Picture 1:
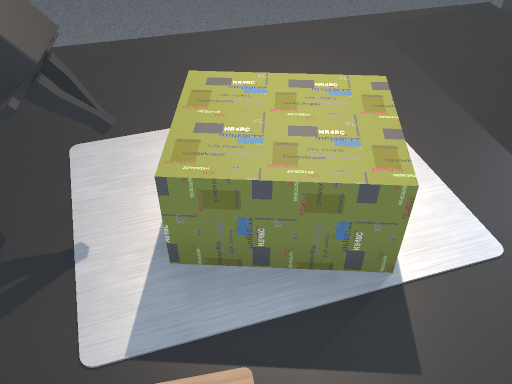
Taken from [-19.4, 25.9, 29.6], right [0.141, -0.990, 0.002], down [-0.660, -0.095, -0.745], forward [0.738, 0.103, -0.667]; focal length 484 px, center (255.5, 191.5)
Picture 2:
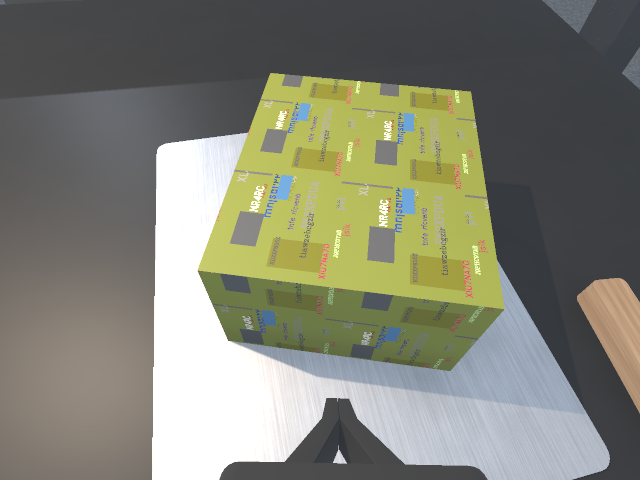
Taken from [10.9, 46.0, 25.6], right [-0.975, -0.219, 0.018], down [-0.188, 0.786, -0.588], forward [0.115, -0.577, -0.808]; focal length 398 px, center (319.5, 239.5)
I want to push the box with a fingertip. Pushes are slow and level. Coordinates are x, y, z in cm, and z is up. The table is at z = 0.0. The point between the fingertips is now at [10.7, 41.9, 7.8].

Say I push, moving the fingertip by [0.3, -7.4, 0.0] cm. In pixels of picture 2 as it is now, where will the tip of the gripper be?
[358, 265]

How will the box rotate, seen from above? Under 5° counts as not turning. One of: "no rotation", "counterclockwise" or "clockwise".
no rotation
